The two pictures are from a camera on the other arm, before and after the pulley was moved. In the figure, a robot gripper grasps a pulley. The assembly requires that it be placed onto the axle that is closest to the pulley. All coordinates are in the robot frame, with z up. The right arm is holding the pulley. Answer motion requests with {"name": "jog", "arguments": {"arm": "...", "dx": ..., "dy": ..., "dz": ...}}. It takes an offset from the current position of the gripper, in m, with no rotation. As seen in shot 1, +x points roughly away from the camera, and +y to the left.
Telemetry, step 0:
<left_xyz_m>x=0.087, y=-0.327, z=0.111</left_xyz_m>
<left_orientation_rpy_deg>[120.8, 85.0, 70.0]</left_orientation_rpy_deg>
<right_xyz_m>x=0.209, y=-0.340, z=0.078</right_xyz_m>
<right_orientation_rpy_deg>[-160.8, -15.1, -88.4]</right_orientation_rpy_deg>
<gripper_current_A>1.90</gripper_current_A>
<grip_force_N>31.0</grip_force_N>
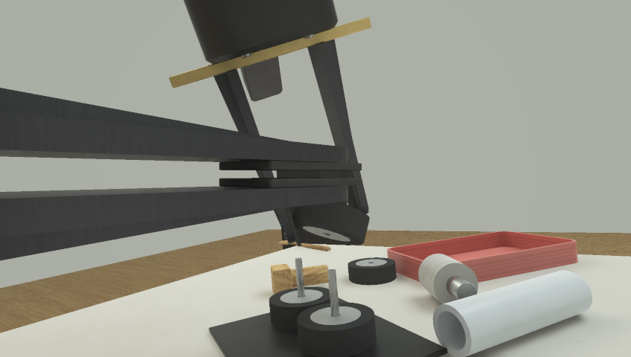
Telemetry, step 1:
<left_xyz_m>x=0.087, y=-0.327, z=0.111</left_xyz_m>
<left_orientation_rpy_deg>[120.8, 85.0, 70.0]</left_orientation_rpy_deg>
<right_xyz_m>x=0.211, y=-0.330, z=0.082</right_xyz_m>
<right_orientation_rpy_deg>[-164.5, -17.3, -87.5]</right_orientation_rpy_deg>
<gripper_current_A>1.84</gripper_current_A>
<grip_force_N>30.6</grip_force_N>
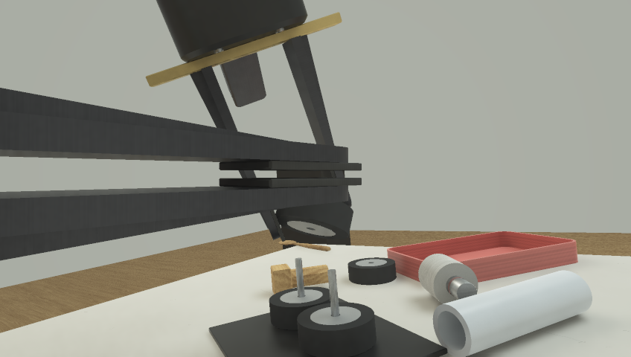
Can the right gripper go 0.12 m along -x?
{"name": "jog", "arguments": {"arm": "right", "dx": -0.120, "dy": 0.000, "dz": 0.000}}
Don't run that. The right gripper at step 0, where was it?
x=0.209, y=-0.340, z=0.078
